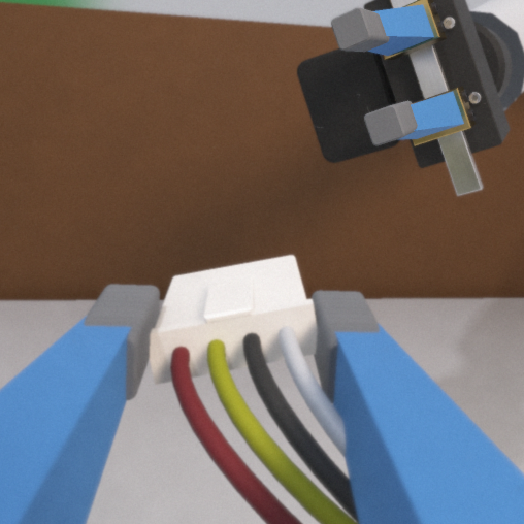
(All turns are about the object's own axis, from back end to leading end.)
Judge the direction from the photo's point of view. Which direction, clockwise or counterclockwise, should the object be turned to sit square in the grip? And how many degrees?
13° clockwise

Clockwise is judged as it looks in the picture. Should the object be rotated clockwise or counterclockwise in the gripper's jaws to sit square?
clockwise

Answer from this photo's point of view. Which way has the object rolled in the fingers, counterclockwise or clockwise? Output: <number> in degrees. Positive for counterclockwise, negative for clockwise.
13
